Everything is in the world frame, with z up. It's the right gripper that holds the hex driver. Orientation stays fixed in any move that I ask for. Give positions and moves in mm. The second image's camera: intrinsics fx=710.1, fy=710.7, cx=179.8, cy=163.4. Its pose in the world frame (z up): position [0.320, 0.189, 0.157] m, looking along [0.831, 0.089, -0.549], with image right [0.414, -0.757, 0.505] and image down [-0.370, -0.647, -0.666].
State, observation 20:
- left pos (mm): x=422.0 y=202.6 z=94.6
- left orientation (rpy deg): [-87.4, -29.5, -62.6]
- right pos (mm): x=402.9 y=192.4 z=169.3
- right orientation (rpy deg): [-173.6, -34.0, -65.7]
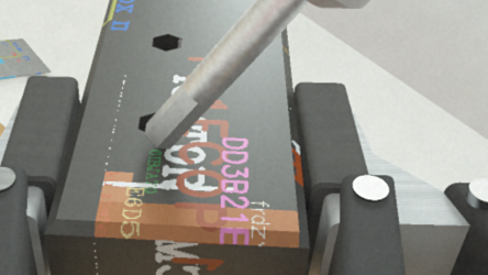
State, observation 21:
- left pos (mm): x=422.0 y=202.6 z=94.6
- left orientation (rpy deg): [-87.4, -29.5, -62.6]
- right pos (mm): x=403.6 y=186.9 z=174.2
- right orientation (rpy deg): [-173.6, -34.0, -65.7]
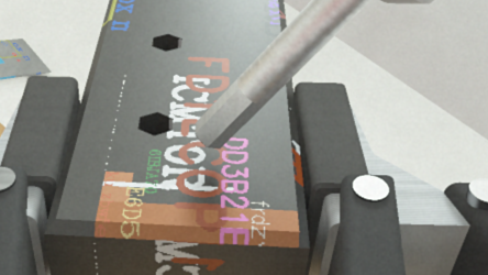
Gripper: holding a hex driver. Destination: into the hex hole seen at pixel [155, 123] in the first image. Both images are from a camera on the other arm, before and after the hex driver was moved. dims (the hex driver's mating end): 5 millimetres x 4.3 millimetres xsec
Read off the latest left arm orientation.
[-87.4, -29.5, -62.6]
